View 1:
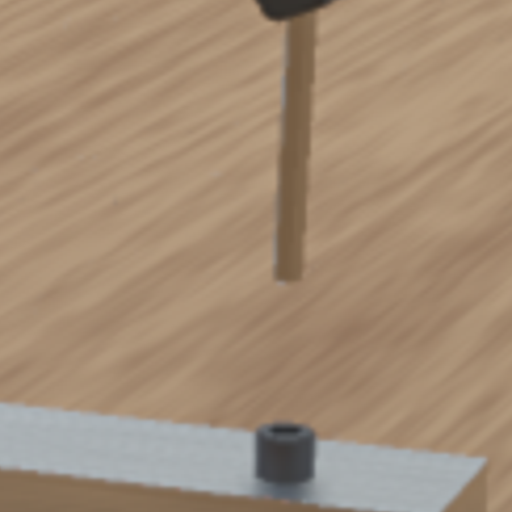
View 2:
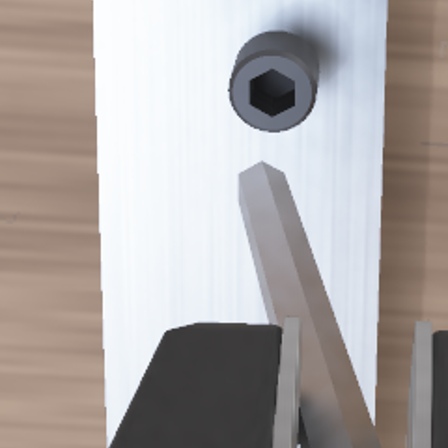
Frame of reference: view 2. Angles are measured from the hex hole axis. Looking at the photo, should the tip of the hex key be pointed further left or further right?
It should be pointed further right.
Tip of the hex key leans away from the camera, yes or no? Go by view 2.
Yes
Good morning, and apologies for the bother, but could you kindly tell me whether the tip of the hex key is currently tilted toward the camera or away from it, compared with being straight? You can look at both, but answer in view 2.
Away
